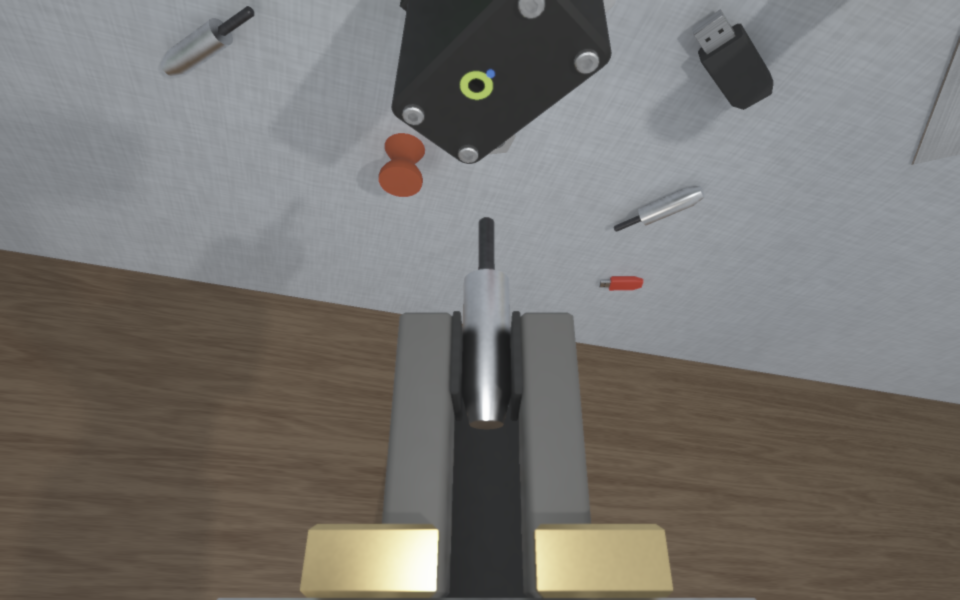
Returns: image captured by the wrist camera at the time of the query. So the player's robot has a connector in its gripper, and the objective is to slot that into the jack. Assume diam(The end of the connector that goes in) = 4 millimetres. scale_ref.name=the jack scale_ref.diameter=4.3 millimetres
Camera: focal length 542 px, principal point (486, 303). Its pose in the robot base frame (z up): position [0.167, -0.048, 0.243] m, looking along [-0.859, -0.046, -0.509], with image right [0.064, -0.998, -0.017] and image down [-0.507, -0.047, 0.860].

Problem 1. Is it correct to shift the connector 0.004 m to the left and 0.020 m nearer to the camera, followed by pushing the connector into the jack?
No. Tilt the connector's rear end 2° nearer to the camera, pivoting on its leading end. Then make that move, and slide it straight in.
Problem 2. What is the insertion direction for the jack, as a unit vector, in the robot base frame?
[0.00, 0.00, -1.00]
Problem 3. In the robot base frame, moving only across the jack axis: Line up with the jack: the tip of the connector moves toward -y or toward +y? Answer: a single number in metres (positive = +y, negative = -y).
0.004
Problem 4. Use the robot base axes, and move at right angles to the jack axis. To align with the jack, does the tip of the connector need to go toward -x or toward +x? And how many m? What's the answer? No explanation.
+x, 0.020 m
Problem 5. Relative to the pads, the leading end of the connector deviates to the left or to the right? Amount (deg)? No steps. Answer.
0°
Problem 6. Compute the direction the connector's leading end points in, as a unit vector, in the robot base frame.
[0.04, 0.02, -1.00]
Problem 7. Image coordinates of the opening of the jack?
(476, 85)
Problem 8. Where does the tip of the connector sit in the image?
(486, 220)
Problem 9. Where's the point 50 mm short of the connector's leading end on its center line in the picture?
(486, 412)
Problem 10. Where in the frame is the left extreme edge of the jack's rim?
(467, 85)
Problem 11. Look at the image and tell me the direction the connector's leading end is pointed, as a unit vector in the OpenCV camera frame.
[0.00, -0.88, 0.48]
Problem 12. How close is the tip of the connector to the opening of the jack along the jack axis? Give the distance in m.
0.026 m
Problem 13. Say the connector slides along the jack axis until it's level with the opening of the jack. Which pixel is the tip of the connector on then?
(488, 147)
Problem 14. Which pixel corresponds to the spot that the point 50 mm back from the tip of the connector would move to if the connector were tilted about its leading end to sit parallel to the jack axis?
(482, 409)
